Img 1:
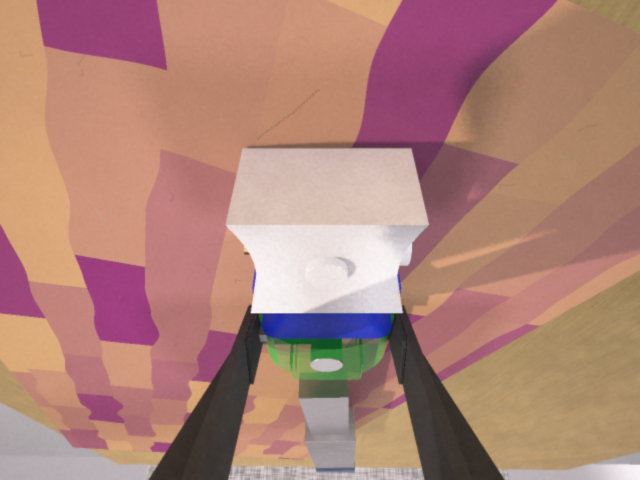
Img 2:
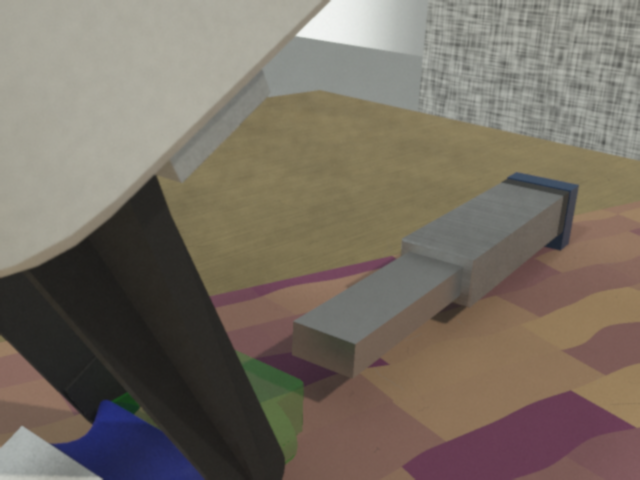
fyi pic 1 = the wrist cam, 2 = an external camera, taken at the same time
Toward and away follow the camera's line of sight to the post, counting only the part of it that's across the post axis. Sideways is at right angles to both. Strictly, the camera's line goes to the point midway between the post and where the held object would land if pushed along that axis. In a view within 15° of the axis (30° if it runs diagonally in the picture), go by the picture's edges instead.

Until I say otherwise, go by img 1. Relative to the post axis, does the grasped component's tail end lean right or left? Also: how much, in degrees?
3 degrees right
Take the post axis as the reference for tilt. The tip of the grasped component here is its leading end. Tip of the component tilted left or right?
Left
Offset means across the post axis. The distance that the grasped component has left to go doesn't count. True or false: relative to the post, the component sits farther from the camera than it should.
True
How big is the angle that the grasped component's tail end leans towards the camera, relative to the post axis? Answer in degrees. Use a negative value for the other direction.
-2
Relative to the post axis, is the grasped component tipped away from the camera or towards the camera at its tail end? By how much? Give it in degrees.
2 degrees away
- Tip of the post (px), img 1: (323, 384)
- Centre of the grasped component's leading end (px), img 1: (326, 359)
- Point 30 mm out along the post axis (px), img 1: (318, 356)
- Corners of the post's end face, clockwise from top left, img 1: (299, 372), (347, 371), (348, 397), (298, 398)
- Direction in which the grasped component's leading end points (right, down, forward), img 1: [0.00, 0.65, 0.76]
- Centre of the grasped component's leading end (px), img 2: (265, 388)
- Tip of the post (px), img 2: (322, 349)
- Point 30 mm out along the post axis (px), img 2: (250, 398)
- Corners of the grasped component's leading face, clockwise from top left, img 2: (228, 345), (304, 380), (303, 432), (229, 395)
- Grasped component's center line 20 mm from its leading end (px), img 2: (206, 427)
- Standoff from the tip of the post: 21.6 mm
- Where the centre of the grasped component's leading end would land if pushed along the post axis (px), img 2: (315, 354)
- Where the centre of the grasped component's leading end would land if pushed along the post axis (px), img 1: (328, 379)
